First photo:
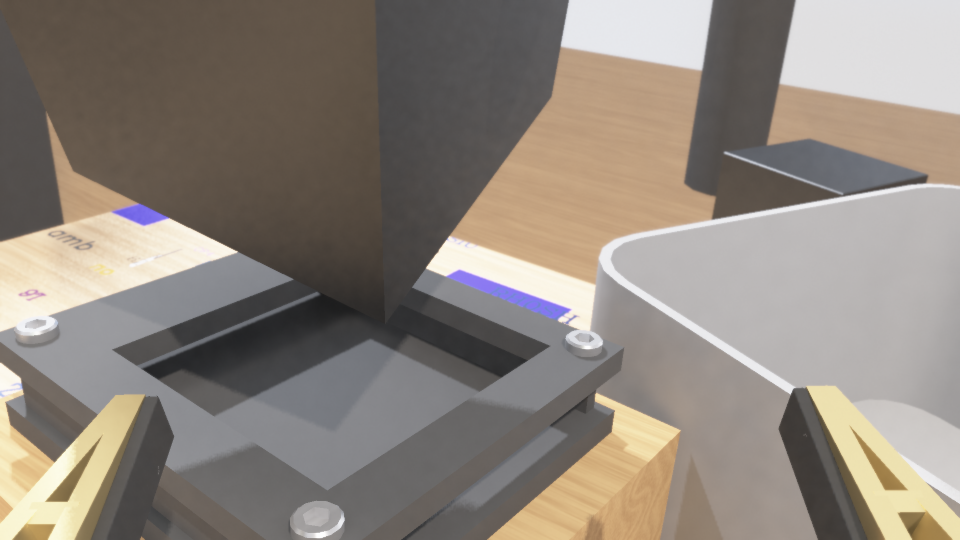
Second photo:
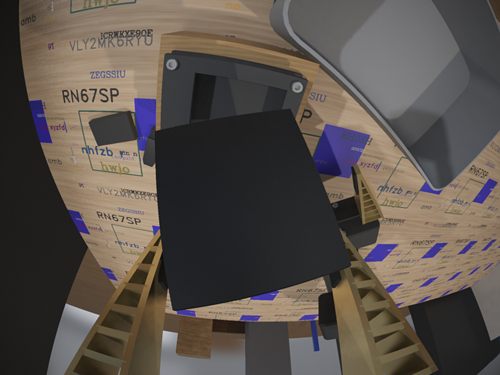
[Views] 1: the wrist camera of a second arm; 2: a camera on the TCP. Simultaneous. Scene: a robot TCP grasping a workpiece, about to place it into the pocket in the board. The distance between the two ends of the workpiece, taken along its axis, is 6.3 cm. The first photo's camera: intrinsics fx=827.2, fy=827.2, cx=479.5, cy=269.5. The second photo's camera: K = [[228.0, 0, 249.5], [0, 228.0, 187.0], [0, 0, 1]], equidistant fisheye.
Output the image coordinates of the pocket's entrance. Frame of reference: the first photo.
(338, 347)
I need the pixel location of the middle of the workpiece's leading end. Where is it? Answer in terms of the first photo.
(329, 133)
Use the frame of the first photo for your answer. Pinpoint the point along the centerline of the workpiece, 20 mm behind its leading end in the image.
(318, 27)
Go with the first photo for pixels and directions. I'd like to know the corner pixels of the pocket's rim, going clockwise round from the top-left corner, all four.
(111, 349), (345, 259), (550, 345), (327, 490)
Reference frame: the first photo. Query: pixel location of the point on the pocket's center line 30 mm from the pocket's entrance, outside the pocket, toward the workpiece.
(335, 187)
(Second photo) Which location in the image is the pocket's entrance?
(233, 121)
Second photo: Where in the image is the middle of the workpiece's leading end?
(226, 155)
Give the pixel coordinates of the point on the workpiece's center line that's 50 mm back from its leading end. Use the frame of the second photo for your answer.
(251, 260)
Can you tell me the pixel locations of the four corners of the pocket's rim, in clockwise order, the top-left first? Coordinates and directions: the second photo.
(194, 72), (287, 90), (264, 164), (187, 151)
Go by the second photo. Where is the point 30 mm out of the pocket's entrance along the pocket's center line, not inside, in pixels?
(230, 146)
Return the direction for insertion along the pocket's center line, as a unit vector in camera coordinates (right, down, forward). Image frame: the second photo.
[-0.01, -0.65, 0.76]
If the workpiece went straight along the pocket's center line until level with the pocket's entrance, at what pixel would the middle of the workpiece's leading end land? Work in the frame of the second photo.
(231, 121)
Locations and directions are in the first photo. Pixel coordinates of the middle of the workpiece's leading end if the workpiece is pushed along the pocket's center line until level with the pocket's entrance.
(333, 345)
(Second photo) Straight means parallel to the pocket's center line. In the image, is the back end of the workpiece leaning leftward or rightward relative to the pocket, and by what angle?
Rightward, 17°
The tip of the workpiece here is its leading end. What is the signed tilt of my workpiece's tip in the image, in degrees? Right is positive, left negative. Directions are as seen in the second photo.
-17°
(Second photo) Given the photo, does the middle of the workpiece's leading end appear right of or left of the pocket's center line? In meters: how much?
Left, 0.0012 m
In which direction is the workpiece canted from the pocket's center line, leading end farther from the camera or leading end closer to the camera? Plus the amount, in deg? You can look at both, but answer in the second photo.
Closer, 22°
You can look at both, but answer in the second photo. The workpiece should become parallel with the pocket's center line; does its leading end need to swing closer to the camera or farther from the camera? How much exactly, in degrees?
Farther, 22°
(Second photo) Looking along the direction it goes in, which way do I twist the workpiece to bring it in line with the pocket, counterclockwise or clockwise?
Twist it 13° clockwise.
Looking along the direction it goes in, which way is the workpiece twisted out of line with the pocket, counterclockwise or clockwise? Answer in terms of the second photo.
It's twisted 13° counterclockwise out of line.
